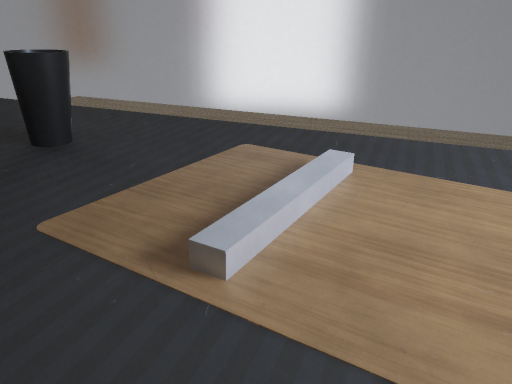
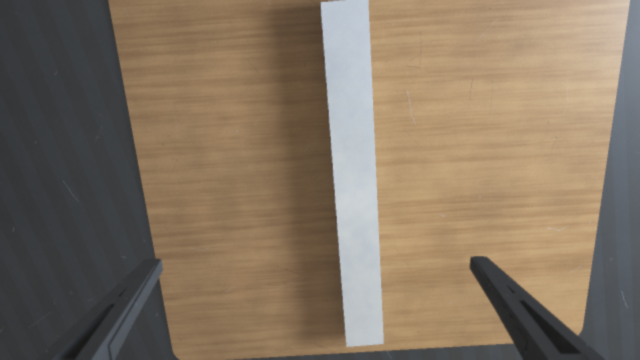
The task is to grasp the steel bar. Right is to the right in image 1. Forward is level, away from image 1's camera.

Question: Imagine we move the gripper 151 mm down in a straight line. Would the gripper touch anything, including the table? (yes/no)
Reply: no
